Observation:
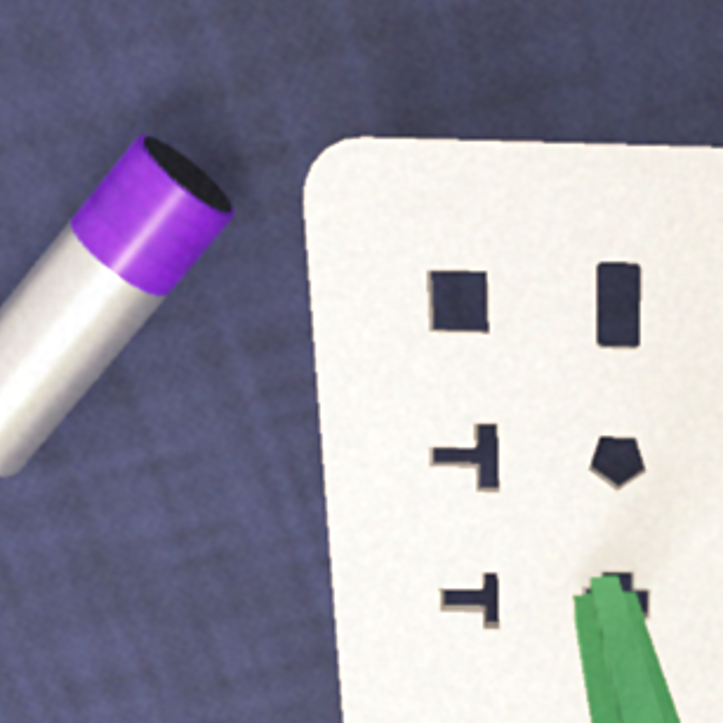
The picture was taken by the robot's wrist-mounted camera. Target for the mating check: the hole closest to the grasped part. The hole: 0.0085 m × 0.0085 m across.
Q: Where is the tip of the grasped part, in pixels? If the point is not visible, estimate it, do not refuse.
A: (604, 606)

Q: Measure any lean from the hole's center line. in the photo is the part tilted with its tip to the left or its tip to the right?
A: left

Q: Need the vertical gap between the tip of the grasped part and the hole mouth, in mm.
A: 2.7 mm

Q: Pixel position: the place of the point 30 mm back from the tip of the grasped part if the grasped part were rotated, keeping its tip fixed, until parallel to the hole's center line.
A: (586, 696)

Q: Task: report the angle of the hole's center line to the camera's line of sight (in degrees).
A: 19°

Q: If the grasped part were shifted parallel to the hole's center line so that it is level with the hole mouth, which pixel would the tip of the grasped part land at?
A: (605, 599)

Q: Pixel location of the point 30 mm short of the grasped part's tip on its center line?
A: (625, 689)

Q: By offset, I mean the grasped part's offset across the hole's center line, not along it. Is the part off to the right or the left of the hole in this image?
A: The left

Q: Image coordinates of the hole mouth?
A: (616, 604)

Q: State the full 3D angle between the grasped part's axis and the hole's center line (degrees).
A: 8°
